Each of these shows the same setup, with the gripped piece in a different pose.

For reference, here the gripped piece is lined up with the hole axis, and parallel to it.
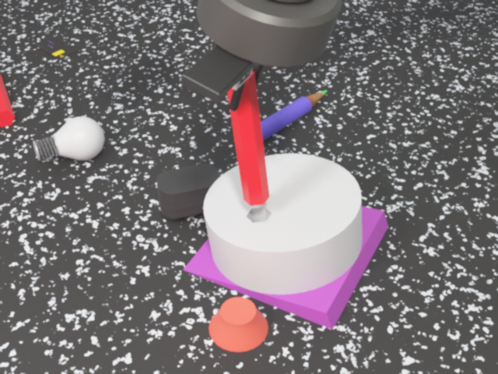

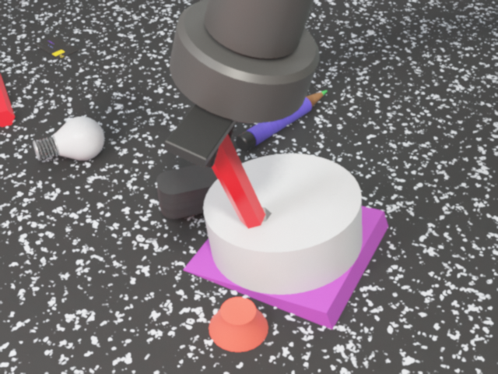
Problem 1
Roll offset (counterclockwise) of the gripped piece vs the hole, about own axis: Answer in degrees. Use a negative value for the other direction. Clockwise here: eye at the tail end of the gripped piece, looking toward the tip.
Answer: 2.7
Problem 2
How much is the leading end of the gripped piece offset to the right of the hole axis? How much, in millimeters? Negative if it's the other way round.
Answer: -4.1
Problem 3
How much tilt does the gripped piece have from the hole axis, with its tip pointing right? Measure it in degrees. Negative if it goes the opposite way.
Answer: 10.4
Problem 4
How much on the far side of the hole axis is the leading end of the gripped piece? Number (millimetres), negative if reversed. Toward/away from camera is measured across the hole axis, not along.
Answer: -6.1
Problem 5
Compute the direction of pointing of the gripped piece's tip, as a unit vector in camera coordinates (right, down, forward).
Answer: [0.26, 0.55, 0.79]

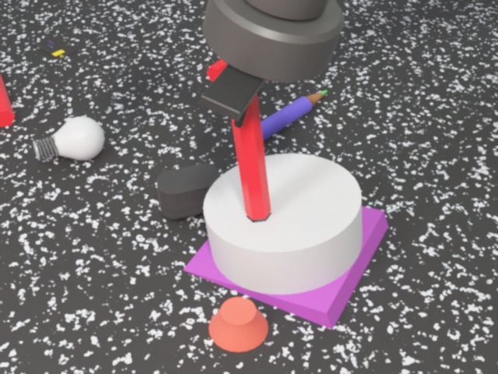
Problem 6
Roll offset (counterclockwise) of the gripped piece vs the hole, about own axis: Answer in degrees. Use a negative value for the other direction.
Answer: 0.0
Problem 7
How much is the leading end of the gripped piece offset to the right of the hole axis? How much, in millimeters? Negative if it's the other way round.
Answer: -0.1
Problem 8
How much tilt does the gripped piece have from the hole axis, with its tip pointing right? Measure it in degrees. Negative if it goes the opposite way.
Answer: -0.1
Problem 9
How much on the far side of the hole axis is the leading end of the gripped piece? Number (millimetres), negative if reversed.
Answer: -0.1
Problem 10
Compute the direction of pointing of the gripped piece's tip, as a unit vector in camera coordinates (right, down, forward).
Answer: [0.11, 0.80, 0.59]
